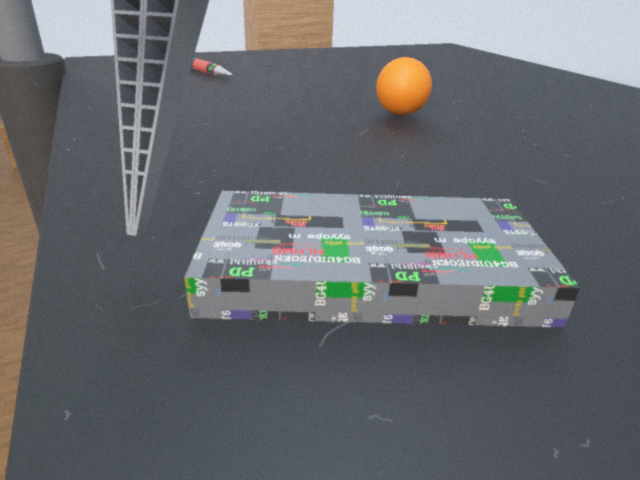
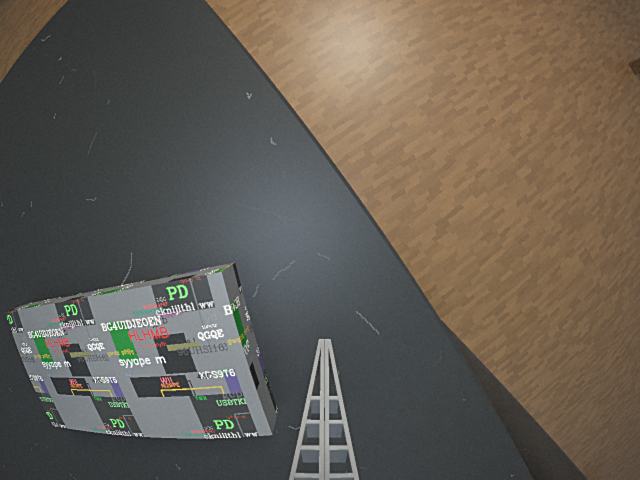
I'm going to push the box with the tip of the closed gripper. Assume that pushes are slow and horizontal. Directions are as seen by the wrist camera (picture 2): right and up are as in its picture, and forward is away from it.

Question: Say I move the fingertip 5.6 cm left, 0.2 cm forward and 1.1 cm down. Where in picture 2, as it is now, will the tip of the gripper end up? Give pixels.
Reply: [206, 359]

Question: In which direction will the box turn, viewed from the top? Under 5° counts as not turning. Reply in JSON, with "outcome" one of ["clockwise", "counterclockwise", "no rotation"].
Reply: {"outcome": "no rotation"}

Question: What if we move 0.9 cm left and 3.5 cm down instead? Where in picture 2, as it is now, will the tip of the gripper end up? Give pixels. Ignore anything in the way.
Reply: [304, 411]

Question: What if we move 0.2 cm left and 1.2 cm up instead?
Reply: [319, 317]

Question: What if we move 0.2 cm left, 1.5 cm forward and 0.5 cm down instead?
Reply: [319, 345]

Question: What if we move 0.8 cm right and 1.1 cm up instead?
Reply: [342, 321]
